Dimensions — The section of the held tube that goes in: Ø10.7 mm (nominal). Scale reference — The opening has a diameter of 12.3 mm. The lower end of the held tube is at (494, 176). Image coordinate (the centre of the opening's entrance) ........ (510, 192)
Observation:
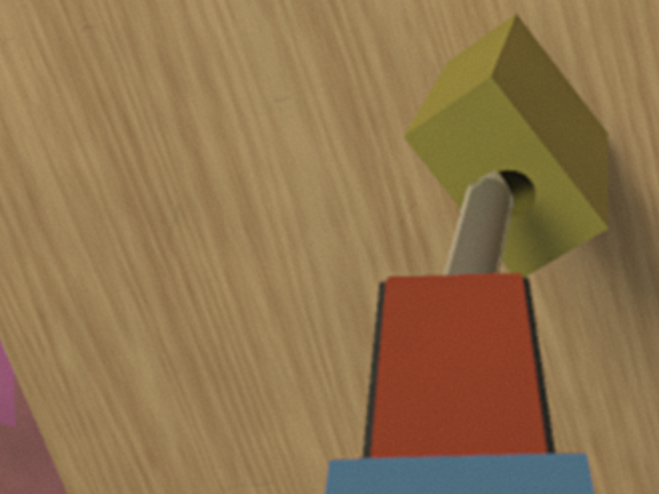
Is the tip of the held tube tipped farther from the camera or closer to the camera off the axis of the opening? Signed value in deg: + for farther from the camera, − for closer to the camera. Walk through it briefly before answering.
If it were straight, the held tube would be seen about 25° from end-on
It's seen about 32° from end-on
Its tail end leans 32 - 25 = 7° farther from the camera, so its tip points closer to the camera
Final answer: -7
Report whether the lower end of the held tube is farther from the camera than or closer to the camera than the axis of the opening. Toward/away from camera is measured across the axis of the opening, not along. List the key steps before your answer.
Tip at (494, 176), opening at (510, 192)
Gap along the axis ≈ 7.5 mm
Pushed straight in, it lands at (498, 163)
Its miss has a component of 25.0 px closer to the camera
Scale that way ≈ 3.76 px/mm
Offset = 25.0 / 3.76 = 6.6 mm
Final answer: Closer
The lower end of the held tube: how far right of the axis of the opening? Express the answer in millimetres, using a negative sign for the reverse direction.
-4.7
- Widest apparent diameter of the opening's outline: 51 px
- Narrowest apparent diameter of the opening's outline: 45 px
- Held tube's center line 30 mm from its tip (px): (476, 254)
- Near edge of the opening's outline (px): (516, 170)
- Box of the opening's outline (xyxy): [485, 169, 536, 215]
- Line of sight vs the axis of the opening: 26°
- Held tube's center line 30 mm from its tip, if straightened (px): (476, 238)
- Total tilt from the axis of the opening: 7°
